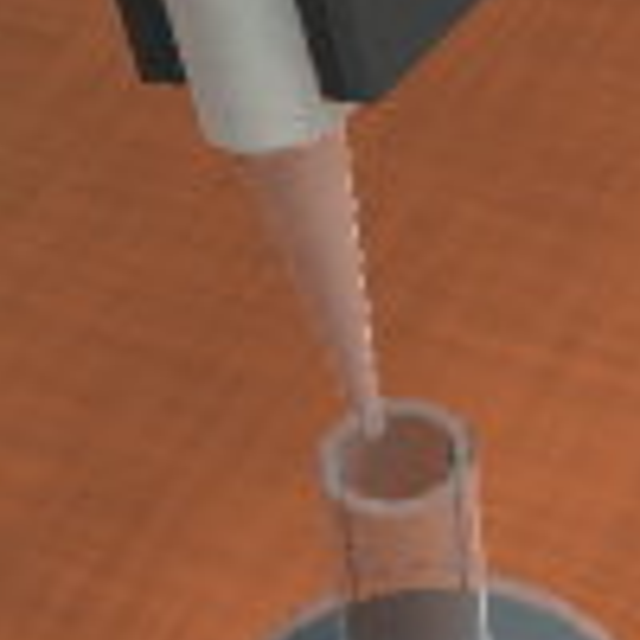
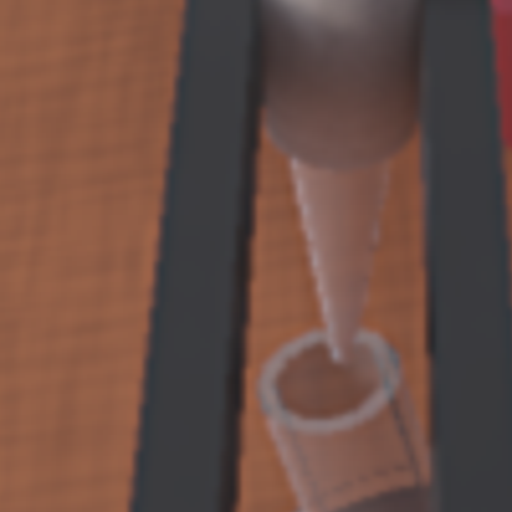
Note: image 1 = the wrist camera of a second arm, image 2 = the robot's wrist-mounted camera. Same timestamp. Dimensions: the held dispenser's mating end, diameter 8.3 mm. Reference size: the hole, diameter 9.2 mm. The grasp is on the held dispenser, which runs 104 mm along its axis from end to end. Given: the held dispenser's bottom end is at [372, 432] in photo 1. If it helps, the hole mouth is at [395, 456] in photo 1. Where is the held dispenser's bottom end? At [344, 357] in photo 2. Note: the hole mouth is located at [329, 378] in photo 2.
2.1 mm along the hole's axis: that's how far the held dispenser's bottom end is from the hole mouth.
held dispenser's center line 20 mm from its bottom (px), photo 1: [310, 213]
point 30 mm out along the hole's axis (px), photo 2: [237, 116]
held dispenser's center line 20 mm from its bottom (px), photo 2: [342, 197]
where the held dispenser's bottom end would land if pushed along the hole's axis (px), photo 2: [349, 374]
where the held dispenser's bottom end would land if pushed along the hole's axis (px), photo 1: [374, 451]
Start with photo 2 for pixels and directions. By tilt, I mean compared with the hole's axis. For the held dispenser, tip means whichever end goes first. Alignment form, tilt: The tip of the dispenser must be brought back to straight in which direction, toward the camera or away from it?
The tip must be brought back 8° toward the camera.
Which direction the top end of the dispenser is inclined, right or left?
It is inclined to the right.
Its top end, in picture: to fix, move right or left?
left
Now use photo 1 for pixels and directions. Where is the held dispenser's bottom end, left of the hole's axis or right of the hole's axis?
left
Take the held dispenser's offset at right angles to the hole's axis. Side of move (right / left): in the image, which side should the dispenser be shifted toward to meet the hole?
Right
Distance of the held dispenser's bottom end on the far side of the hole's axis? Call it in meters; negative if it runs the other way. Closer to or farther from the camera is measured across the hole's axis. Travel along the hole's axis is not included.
0.0008
